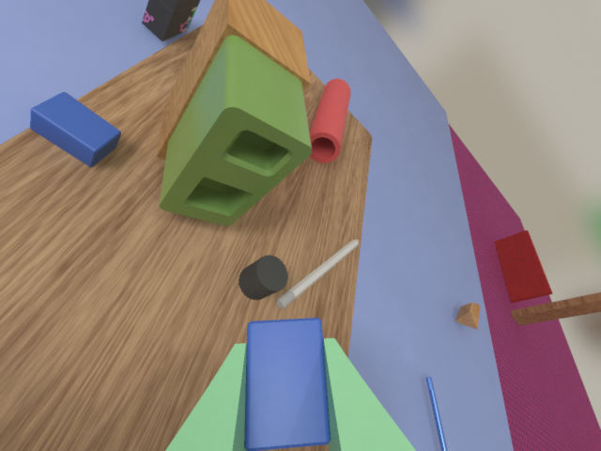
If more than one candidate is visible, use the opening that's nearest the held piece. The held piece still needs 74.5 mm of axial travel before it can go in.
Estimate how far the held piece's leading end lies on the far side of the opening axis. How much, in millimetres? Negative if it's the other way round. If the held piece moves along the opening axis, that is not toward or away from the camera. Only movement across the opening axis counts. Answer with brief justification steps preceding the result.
Leading end at (285, 322), opening at (258, 155)
Gap along the axis ≈ 74.5 mm
Pushed straight in, it lands at (272, 140)
Its miss has a component of 15.3 px towards the camera
Scale that way ≈ 1.66 px/mm
Offset = 15.3 / 1.66 = 9.2 mm
Final answer: -9.2

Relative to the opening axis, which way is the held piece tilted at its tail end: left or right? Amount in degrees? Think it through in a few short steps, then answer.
Leading end at (285, 322)
30 mm back along its center line: (288, 441)
If it were straight, that would be at (293, 441)
The difference has a component of 5.1 px left
At about 3.87 px/mm, that's 5.1 / 3.87 = 1.3 mm
Its tail end leans asin(1.3 / 30) = 2° that way, so its leading end points right
Final answer: 2 degrees left

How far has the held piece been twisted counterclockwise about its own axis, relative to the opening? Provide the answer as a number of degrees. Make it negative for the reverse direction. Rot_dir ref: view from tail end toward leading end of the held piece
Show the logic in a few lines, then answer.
Across its leading end, its midline runs from (252, 324) to (317, 320)
Matched to the opening, that would run from (257, 321) to (309, 323)
So it's rolled about 38° counterclockwise
Final answer: 38
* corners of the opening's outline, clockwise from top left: (244, 132), (290, 154), (269, 174), (225, 156)
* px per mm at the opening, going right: 2.3
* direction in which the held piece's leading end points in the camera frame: [-0.06, -0.91, 0.41]
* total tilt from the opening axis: 3 degrees
